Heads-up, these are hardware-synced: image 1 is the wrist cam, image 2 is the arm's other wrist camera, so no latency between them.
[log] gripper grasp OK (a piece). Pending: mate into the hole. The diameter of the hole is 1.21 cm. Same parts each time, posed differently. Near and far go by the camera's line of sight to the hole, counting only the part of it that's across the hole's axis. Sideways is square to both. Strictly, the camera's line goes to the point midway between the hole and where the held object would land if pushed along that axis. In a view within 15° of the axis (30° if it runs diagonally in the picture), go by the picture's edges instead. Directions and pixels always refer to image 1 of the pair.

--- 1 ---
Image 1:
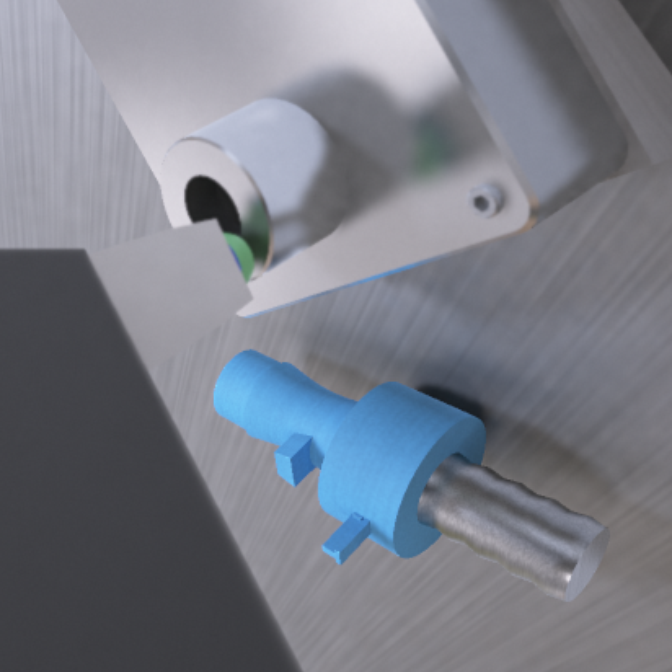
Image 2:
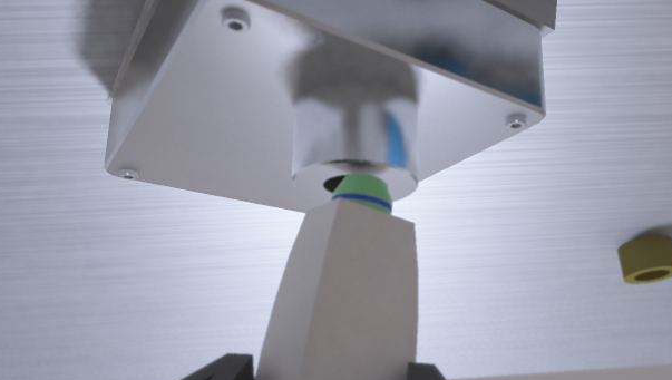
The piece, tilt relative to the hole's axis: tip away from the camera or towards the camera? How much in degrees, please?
6 deg away
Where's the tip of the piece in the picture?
[235, 258]
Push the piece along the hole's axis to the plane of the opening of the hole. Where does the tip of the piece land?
[244, 252]
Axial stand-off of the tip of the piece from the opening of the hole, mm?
1.9 mm

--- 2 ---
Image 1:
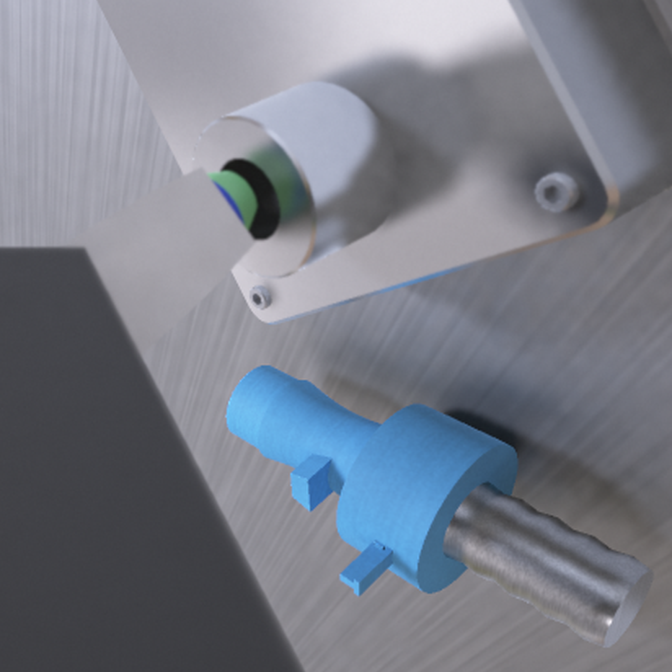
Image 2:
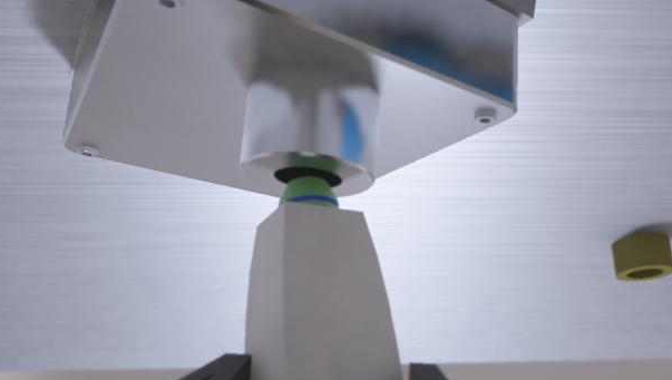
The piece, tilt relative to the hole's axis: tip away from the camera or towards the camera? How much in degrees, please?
4 deg towards
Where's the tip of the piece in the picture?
[236, 194]
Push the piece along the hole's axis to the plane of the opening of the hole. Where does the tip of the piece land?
[241, 192]
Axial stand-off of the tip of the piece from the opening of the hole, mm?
0.8 mm

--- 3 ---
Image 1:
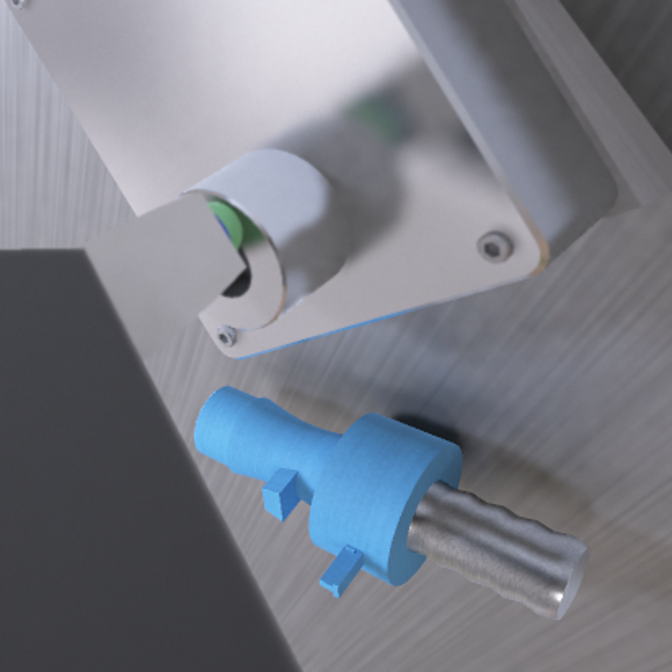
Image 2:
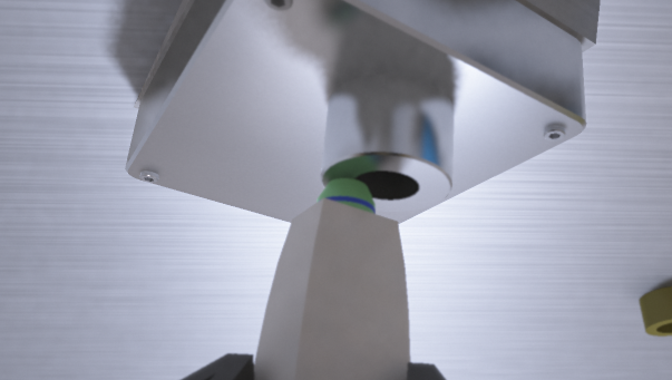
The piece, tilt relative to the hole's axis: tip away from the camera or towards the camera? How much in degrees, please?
0 deg
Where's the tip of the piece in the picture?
[222, 225]
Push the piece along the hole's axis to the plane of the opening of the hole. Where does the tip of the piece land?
[223, 224]
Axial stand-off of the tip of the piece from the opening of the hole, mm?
0.2 mm

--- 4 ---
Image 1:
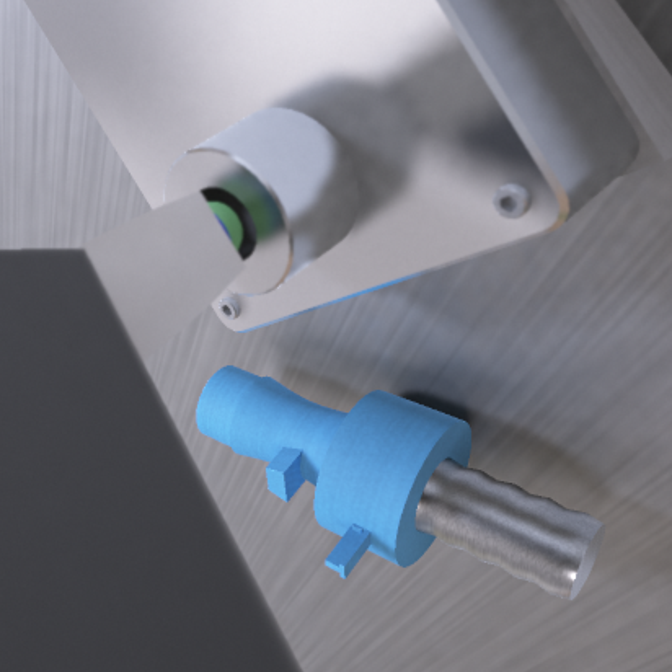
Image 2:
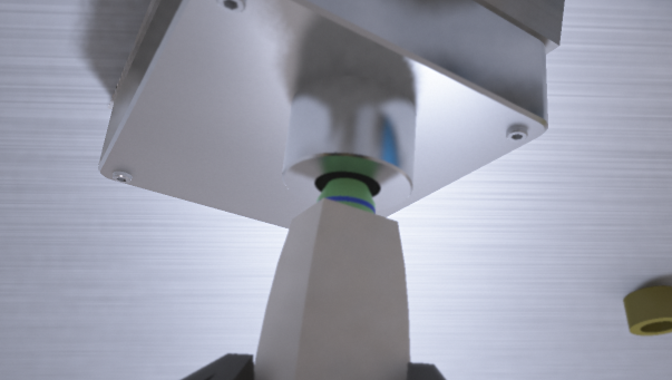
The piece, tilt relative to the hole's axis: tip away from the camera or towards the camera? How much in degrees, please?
0 deg
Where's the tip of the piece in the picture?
[222, 225]
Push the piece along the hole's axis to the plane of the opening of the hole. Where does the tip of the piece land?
[223, 224]
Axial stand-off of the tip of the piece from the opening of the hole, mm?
0.2 mm

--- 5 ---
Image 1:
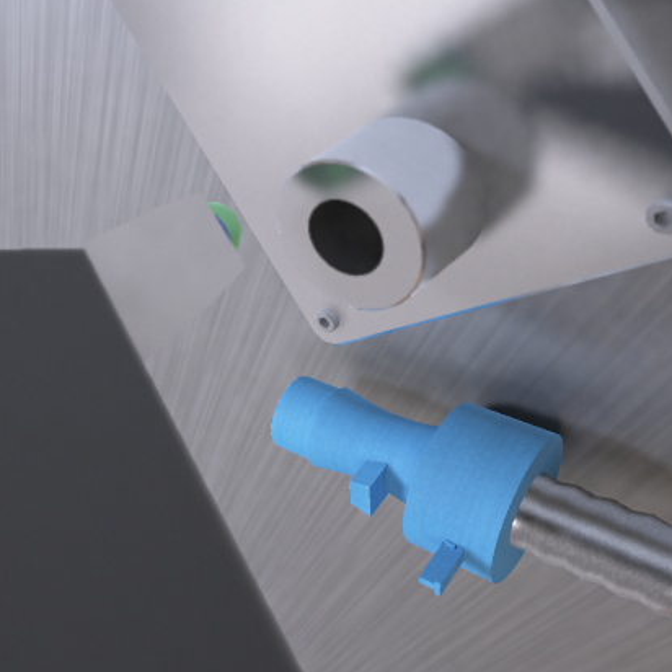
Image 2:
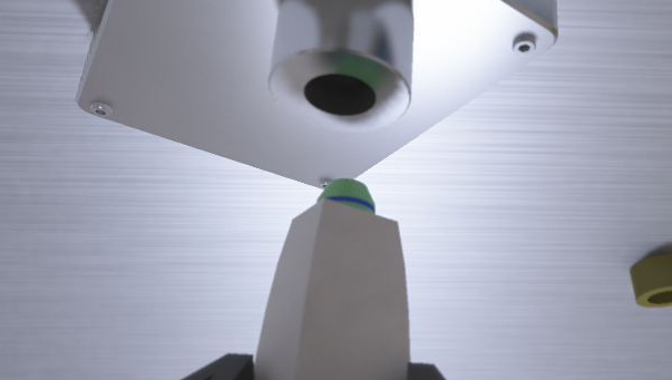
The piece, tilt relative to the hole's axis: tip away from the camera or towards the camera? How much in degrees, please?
0 deg
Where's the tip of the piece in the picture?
[222, 225]
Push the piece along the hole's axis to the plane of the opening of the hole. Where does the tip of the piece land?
[267, 195]
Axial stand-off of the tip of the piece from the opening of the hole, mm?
10.2 mm

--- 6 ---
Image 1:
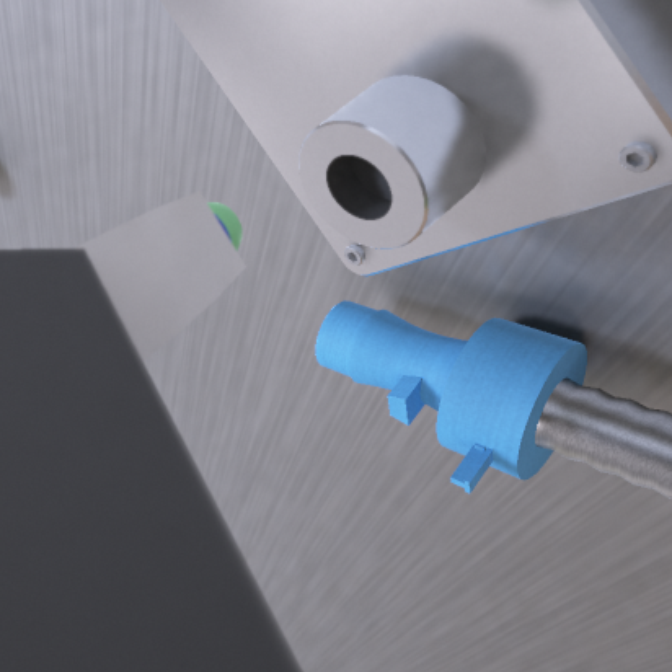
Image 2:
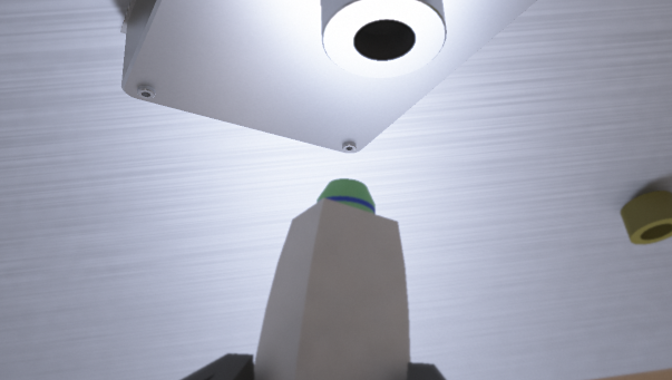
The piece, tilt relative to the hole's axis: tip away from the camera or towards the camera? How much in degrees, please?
7 deg away
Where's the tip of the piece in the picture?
[222, 225]
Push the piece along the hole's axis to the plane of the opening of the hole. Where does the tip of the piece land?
[343, 132]
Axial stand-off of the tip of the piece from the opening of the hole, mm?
27.6 mm
